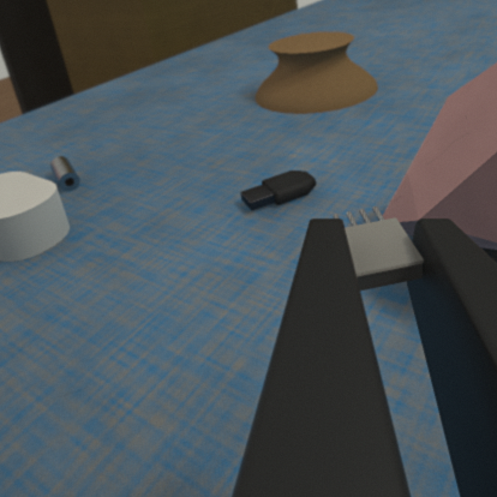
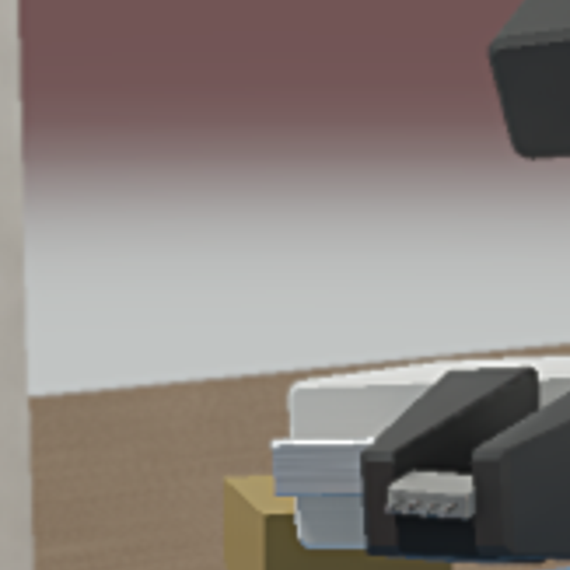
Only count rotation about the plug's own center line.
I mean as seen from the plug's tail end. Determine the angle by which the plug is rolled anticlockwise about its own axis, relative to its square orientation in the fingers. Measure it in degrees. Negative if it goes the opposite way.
7
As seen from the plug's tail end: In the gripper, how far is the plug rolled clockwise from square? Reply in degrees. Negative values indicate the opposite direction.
-7
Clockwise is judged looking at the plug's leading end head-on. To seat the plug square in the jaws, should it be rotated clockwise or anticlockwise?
anticlockwise
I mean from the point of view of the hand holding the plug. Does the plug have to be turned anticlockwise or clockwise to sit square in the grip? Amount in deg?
clockwise, 7 degrees
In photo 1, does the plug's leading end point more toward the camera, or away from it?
away
